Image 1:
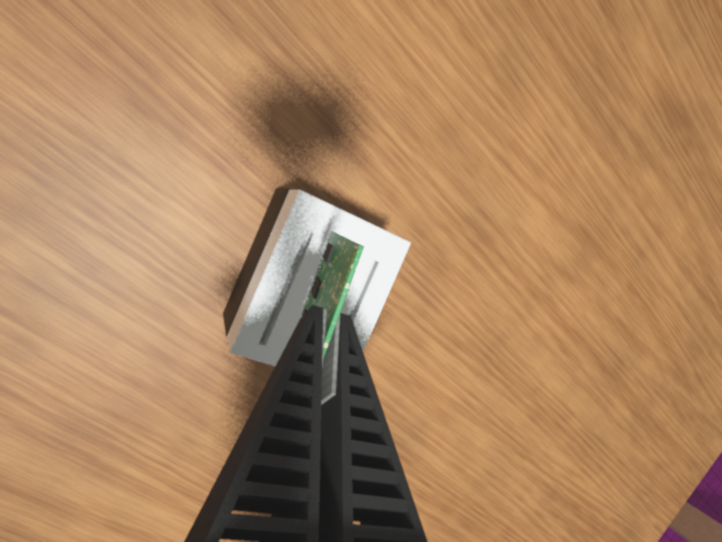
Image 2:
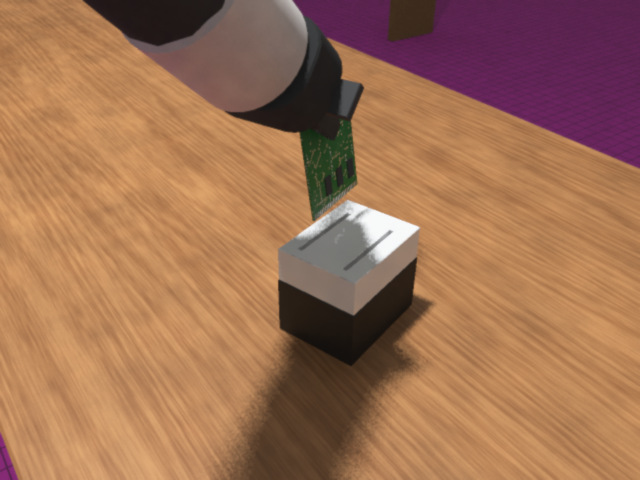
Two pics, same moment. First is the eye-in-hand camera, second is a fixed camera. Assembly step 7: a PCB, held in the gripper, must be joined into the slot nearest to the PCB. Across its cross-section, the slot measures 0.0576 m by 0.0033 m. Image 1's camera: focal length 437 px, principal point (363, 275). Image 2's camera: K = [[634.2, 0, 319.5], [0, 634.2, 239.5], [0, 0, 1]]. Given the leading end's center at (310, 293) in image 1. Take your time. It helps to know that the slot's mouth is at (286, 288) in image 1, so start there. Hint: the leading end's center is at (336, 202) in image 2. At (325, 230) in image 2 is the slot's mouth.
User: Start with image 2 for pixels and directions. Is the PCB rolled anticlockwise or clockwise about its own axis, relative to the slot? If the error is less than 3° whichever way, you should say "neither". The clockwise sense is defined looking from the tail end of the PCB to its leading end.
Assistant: anticlockwise

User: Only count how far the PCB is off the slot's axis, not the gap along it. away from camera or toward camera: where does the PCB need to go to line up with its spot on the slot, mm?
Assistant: toward camera, 1.0 mm

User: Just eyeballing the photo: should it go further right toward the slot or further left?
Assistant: It should go further left.

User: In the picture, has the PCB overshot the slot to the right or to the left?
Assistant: It has overshot to the right.

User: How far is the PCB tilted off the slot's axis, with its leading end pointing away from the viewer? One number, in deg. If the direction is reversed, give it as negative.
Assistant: -3

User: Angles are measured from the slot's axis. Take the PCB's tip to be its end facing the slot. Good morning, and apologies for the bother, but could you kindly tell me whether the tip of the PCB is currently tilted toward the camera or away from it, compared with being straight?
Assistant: Toward
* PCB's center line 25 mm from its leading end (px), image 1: (316, 307)
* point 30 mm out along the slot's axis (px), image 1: (299, 304)
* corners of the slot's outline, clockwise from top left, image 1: (307, 230), (314, 233), (265, 346), (258, 344)
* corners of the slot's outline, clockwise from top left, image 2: (298, 248), (347, 212), (351, 213), (301, 250)
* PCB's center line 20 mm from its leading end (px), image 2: (332, 175)
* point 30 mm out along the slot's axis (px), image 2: (326, 193)
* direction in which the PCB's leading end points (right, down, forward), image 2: [0.12, 0.85, 0.51]
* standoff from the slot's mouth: 22.6 mm
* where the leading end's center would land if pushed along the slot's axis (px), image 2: (335, 229)
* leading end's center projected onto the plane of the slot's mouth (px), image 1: (299, 283)

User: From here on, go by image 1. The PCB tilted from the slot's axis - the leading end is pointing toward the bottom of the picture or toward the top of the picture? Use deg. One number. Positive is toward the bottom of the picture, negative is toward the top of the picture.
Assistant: 2
